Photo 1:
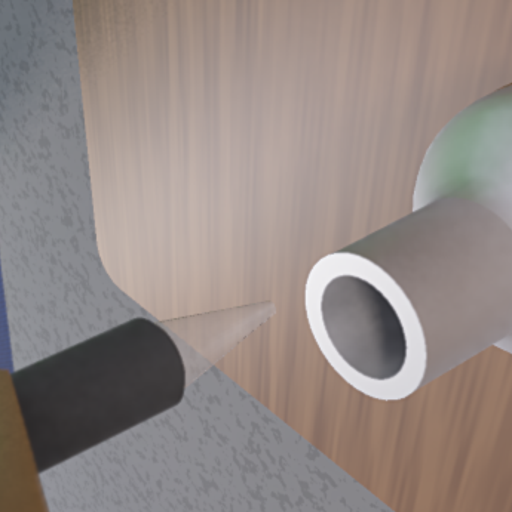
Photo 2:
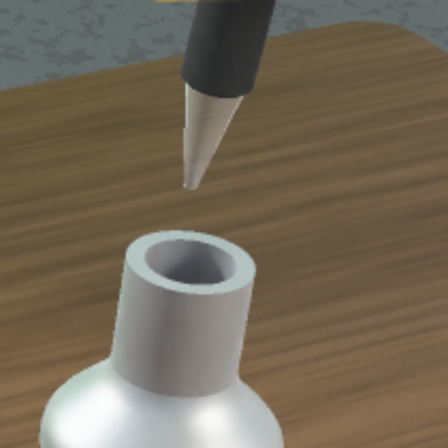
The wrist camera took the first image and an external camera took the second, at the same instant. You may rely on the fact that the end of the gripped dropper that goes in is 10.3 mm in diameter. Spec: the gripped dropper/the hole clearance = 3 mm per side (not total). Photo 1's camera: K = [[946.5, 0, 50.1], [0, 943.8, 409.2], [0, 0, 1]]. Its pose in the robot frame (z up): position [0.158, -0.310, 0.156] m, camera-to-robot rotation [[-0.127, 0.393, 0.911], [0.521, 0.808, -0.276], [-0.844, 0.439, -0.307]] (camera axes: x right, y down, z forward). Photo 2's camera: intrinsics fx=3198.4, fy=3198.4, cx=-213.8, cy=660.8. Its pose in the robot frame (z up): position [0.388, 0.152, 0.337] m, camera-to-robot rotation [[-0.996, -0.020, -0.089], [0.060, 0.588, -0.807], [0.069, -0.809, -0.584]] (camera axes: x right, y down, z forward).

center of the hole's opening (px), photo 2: [190, 261]
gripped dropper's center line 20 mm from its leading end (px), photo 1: [157, 360]
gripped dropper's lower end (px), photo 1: [270, 307]
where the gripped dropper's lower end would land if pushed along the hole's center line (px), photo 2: [181, 237]
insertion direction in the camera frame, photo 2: [-0.07, 0.81, 0.58]
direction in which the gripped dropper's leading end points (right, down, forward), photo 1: [0.84, -0.39, 0.38]
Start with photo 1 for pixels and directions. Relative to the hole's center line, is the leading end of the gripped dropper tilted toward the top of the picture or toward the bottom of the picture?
down
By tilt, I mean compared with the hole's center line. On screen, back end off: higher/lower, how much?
Higher, 1.9°
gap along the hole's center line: 9.8 mm
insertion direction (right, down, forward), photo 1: [0.84, -0.44, 0.31]
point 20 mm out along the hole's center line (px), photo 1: [251, 389]
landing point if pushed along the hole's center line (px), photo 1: [323, 280]
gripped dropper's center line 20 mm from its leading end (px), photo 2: [216, 82]
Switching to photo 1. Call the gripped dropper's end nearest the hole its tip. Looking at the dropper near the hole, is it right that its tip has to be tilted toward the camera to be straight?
Yes
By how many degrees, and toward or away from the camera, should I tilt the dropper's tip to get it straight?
4.7 degrees, toward the camera.
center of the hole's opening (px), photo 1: [361, 328]
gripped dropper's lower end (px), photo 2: [189, 187]
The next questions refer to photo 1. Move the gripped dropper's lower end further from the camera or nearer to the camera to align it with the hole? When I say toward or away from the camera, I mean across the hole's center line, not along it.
nearer
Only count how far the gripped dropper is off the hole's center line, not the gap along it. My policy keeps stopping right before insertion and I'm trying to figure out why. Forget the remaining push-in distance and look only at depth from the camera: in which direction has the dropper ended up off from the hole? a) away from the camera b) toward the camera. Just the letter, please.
a
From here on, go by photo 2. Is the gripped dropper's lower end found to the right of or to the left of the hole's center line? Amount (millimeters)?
2.2 mm left
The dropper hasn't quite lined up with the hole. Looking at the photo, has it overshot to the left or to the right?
It has overshot to the left.
